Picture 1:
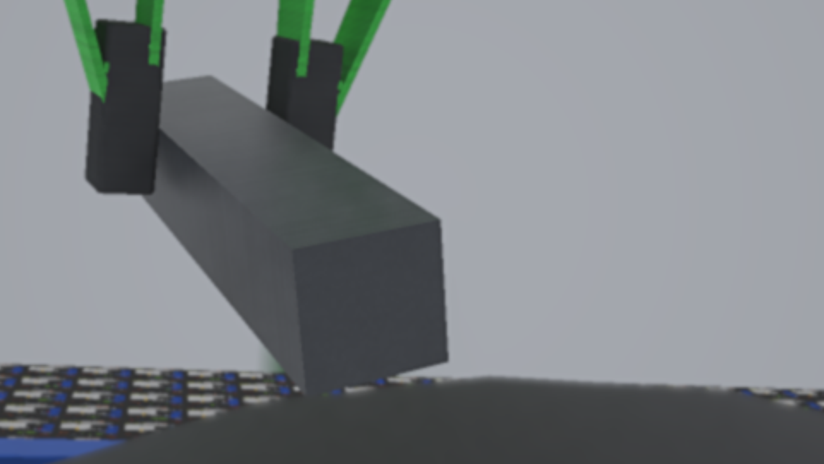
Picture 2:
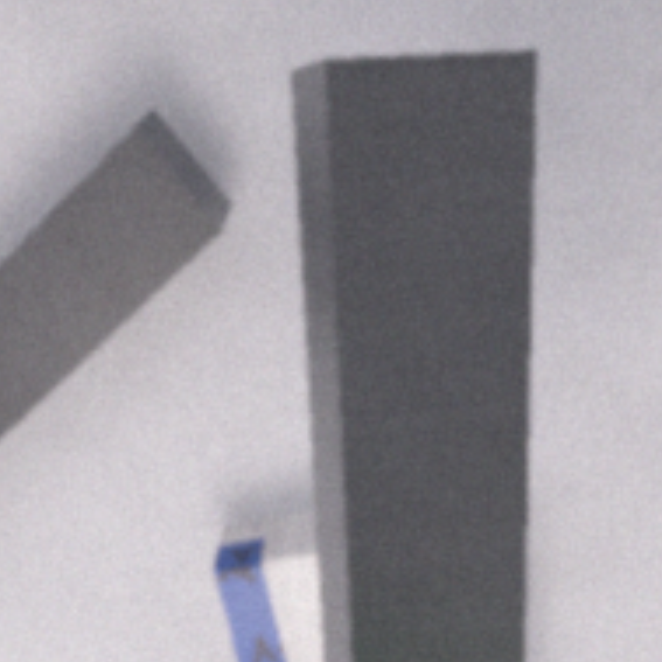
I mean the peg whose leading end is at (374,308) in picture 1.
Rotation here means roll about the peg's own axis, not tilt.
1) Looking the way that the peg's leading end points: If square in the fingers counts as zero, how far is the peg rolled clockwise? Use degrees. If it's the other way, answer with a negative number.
12

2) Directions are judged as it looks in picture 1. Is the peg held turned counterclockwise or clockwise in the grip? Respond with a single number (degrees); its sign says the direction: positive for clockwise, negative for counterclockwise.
-12

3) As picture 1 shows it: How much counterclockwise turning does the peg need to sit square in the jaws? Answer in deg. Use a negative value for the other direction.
-12

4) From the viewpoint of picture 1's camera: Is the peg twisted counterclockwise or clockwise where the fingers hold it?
counterclockwise
